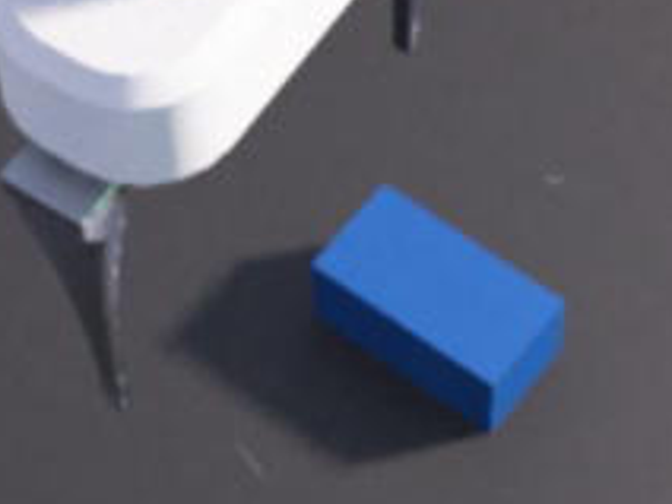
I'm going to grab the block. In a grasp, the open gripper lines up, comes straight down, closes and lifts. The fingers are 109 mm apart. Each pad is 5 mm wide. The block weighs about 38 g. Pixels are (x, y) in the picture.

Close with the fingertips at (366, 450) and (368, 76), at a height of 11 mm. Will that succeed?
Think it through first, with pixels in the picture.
Way in: clear.
The fingers overlap it by 14 mm from their tips.
They meet a corner or a slope.
That's too steep for friction to hold.
Answer: No
